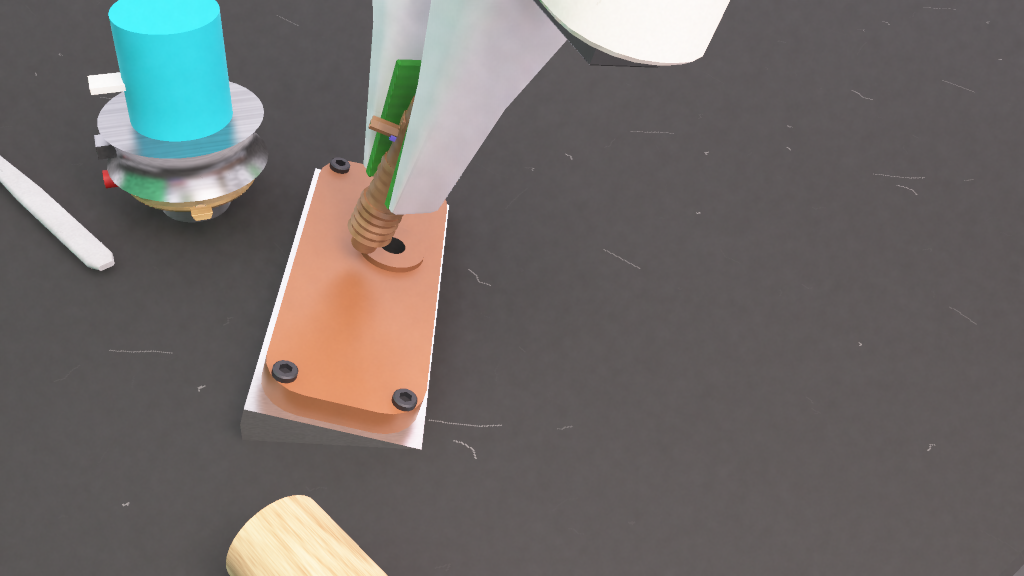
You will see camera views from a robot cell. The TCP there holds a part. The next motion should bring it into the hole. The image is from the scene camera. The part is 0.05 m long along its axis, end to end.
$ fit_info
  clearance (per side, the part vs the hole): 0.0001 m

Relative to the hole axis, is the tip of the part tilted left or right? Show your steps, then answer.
Tip at x=363, y=244
10 mm back along its center line: x=375, y=219
If it were straight, that would be at x=371, y=217
The difference has a component of 4.3 px right
At about 3.67 px/mm, that's 4.3 / 3.67 = 1.2 mm
Its rear end leans asin(1.2 / 10) = 7° that way, so its tip points left
Answer: Left
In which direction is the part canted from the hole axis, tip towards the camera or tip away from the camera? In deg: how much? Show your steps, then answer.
Tip at x=363, y=244
10 mm back along its center line: x=375, y=219
If it were straight, that would be at x=371, y=217
The difference has a component of 0.7 px towards the camera
At about 2.16 px/mm, that's 0.7 / 2.16 = 0.3 mm
Its rear end leans asin(0.3 / 10) = 2° that way, so its tip points away from the camera
Answer: Away, 2°
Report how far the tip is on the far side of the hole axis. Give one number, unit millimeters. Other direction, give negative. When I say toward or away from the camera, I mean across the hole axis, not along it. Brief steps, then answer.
Tip at x=363, y=244, hole at x=392, y=245
Gap along the axis ≈ 4.6 mm
Pushed straight in, it lands at x=359, y=256
Its miss has a component of 20.8 px towards the camera
Scale that way ≈ 2.15 px/mm
Offset = 20.8 / 2.15 = 9.7 mm
Answer: -9.7
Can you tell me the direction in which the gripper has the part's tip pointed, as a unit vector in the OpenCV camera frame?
[-0.42, 0.66, 0.62]
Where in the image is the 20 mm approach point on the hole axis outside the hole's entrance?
x=409, y=191
